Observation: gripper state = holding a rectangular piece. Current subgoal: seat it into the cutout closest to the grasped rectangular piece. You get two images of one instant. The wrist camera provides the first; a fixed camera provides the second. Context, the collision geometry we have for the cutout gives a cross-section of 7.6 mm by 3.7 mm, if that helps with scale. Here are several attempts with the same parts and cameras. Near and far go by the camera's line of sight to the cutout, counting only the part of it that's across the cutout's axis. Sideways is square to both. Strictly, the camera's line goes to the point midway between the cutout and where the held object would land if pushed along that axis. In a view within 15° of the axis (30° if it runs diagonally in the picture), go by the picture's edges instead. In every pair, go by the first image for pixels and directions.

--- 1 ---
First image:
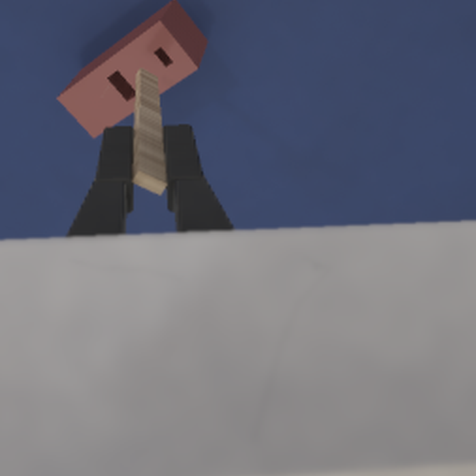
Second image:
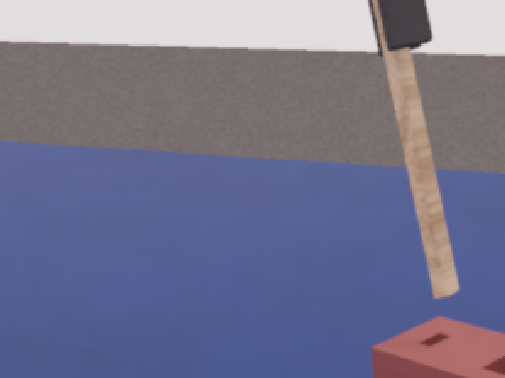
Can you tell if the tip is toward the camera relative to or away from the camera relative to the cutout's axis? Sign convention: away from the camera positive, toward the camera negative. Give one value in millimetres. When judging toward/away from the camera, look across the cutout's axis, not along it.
4.2
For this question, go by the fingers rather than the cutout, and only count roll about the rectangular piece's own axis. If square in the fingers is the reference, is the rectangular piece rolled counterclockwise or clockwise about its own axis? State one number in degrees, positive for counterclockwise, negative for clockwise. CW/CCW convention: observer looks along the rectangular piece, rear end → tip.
-30
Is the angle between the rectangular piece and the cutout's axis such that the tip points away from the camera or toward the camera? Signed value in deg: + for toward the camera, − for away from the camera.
-13
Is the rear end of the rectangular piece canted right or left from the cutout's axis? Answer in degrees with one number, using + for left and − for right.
-9
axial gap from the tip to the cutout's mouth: 12.1 mm

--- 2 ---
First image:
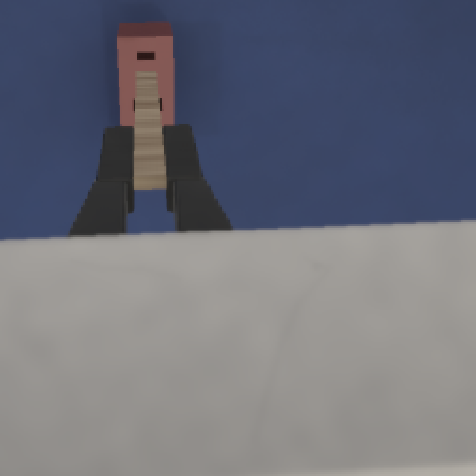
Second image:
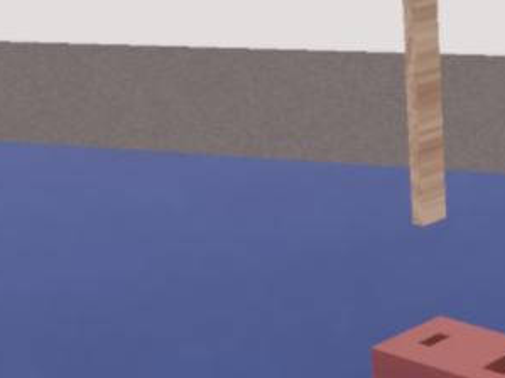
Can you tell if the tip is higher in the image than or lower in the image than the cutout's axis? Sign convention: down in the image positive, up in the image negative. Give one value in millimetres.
0.0
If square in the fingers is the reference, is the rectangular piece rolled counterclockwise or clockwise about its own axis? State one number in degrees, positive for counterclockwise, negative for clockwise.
0
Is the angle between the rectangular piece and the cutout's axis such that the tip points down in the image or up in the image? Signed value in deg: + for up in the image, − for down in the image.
0
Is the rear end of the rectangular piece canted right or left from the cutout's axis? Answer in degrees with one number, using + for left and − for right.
0
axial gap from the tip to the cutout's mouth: 28.3 mm

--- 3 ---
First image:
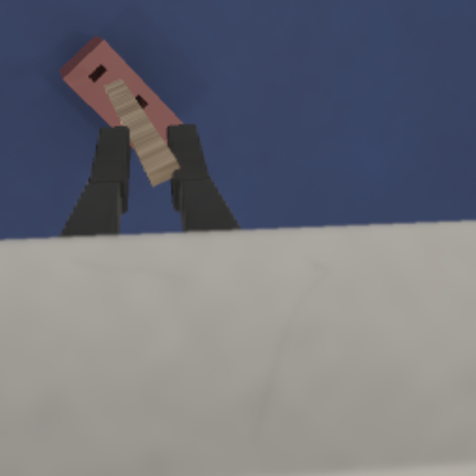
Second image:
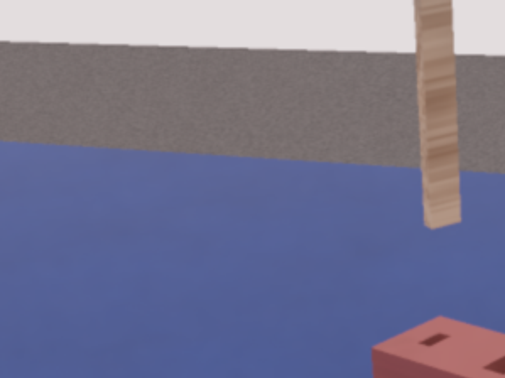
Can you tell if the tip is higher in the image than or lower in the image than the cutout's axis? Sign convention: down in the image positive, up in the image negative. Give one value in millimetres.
1.4
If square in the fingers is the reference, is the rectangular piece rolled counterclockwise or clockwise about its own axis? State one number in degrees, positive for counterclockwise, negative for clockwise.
20
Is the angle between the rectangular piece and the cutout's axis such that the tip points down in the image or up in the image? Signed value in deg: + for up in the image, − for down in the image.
5
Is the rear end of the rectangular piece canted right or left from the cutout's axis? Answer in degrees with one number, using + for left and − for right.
1
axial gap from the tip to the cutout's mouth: 27.9 mm
